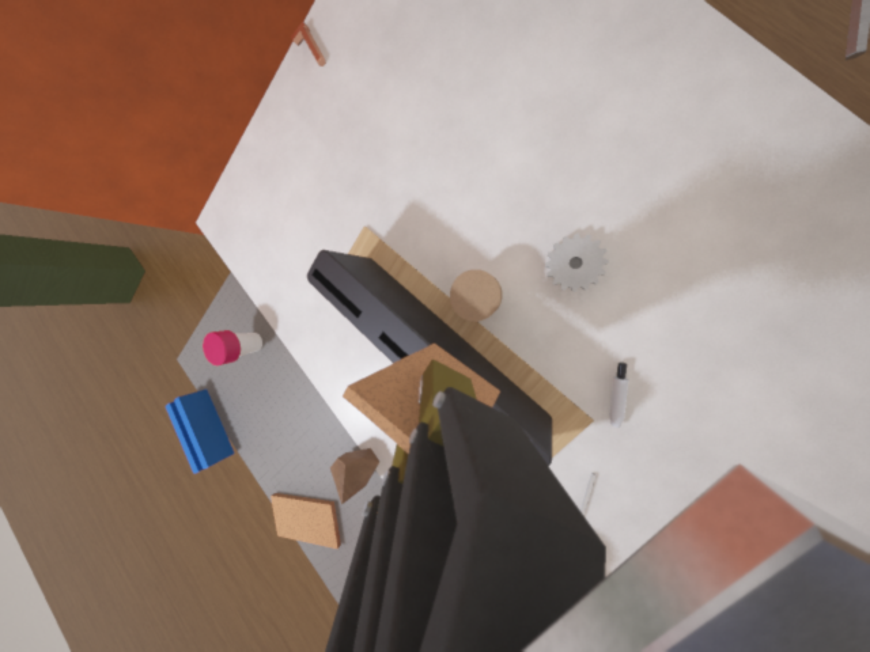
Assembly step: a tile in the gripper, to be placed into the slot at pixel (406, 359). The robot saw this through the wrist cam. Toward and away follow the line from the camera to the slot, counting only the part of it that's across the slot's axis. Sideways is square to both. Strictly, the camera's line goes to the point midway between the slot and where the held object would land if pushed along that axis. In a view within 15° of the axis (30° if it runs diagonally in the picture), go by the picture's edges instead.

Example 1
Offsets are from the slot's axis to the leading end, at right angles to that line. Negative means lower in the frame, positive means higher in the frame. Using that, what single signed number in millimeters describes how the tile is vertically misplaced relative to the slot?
-25 mm

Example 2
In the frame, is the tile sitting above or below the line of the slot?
Below

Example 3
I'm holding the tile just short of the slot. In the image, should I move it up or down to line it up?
up

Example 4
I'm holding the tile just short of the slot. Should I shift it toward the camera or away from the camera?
I should shift it away from the camera.

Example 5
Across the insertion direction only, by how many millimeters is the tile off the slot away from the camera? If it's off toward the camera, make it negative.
-31 mm

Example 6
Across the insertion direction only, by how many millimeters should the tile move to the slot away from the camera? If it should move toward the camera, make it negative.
+31 mm

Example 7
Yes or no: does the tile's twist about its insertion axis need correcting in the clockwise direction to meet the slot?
Yes
